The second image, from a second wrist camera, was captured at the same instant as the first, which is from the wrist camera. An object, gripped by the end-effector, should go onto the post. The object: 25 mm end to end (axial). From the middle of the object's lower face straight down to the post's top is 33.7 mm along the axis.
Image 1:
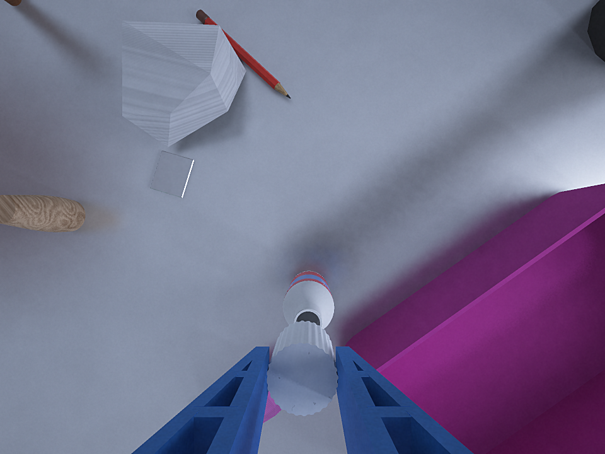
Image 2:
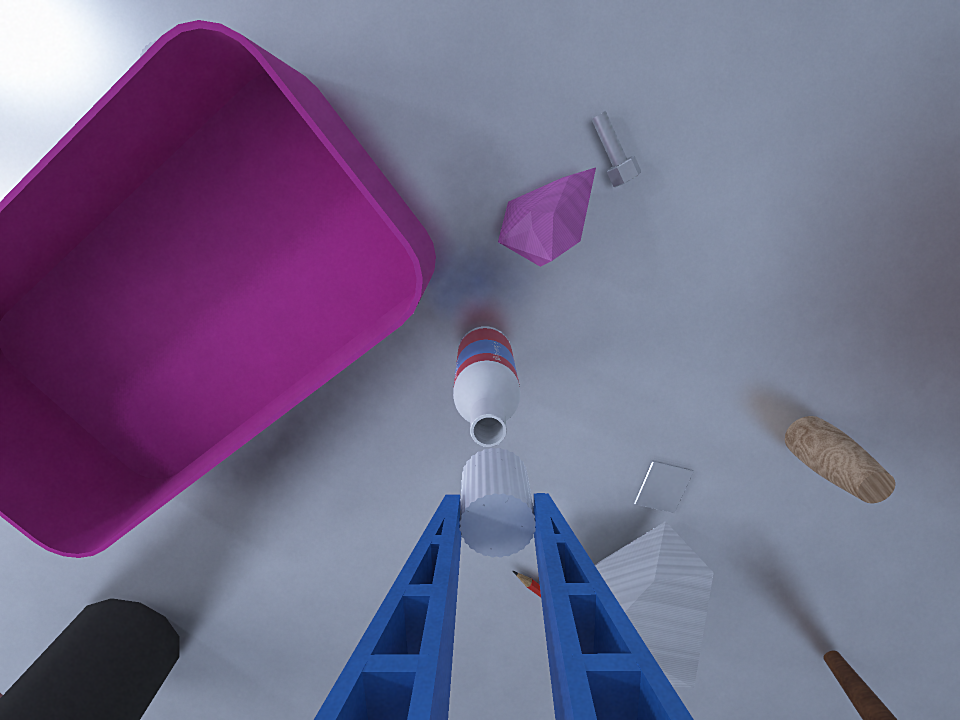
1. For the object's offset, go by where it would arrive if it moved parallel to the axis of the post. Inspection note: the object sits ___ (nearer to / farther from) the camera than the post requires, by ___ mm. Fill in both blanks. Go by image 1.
Farther from, 0.7 mm

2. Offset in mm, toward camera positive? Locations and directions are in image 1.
-0.7 mm

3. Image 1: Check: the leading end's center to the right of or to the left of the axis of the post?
left

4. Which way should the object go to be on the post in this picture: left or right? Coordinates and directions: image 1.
right
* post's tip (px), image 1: (308, 323)
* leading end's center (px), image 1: (303, 349)
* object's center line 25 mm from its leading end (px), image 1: (302, 378)
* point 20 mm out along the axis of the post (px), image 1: (307, 336)
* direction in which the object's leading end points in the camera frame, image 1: [0.03, 0.04, 1.00]
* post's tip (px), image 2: (488, 431)
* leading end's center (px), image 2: (494, 476)
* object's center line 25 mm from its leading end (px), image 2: (497, 525)
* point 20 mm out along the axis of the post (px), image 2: (489, 457)
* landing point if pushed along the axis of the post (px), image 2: (491, 429)
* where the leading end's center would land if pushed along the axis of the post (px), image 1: (305, 324)
